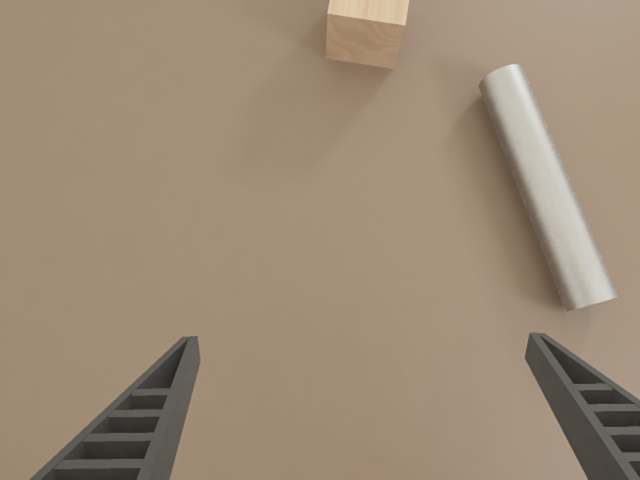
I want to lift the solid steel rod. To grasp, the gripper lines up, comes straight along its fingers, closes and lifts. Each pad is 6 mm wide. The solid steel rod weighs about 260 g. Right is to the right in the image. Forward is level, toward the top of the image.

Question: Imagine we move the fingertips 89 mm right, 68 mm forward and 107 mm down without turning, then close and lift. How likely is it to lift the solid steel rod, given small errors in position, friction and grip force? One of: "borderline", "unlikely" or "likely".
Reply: borderline

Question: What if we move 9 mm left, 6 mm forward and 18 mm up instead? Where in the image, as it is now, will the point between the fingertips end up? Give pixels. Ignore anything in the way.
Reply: (316, 304)

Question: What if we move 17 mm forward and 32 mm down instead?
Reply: (351, 285)

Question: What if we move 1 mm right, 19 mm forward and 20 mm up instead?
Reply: (376, 227)

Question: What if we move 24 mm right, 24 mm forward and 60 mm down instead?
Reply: (422, 279)

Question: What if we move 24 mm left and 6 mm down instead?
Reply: (245, 348)

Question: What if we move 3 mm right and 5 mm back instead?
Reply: (382, 371)

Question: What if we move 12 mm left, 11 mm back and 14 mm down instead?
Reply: (302, 401)
